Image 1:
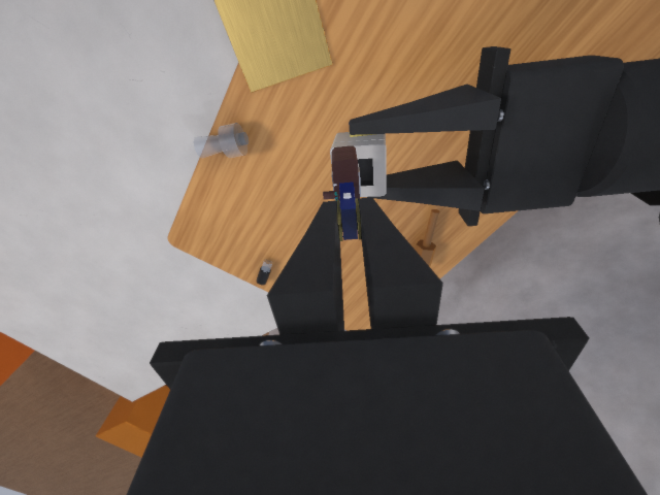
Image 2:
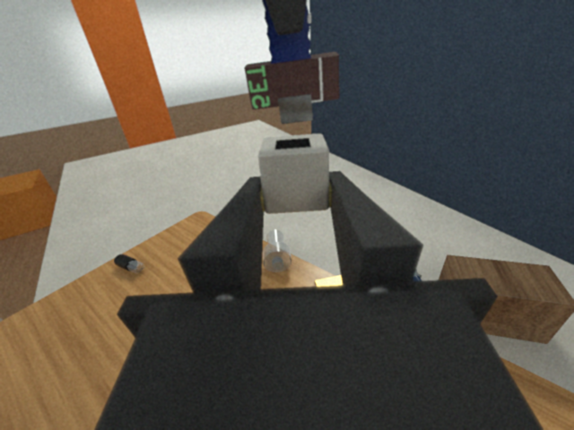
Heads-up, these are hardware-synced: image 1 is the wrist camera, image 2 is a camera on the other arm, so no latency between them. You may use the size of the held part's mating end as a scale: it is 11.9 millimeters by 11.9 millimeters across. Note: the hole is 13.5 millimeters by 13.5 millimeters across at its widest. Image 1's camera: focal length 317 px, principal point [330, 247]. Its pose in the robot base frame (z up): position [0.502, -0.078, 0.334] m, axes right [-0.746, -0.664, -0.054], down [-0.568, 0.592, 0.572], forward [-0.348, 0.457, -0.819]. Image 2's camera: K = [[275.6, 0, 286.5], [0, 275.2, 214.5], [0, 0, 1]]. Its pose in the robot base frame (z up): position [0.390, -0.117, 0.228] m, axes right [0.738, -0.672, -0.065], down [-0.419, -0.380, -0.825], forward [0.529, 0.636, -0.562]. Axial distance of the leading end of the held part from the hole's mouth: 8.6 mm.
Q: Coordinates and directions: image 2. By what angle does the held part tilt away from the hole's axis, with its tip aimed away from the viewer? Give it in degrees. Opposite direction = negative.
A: 6.6

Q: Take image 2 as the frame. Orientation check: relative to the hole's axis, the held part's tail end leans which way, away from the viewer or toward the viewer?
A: toward

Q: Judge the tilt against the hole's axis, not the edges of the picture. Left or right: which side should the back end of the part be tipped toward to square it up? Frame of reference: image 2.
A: Right

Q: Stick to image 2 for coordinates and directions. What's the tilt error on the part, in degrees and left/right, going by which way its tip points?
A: 2.5° right

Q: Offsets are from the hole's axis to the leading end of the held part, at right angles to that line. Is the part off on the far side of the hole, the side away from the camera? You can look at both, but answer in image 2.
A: Yes

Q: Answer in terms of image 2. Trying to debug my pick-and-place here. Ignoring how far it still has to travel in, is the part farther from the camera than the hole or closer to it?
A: Farther

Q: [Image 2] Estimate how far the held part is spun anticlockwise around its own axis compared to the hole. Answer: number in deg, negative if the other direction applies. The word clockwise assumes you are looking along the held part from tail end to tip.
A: 0.0

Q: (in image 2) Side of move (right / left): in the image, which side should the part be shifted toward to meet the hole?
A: Left

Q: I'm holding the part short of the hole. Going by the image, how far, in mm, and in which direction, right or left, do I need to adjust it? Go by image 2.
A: 2.0 mm, left

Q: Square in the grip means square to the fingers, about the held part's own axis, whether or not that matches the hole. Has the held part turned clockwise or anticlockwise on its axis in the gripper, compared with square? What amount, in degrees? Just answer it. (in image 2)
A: 0.0°
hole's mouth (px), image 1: [358, 173]
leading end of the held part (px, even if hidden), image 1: [346, 176]
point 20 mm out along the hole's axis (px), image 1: [356, 191]
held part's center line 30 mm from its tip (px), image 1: [348, 211]
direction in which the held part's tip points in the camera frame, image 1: [0.01, -0.61, 0.79]
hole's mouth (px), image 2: [292, 143]
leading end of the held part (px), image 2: [296, 117]
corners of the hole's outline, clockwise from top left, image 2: [276, 140], [309, 137], [311, 147], [274, 149]
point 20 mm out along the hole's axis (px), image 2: [289, 87]
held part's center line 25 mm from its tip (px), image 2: [289, 43]
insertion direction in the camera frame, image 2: [0.07, 0.86, 0.50]
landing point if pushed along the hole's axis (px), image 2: [297, 139]
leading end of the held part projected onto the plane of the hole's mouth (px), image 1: [347, 169]
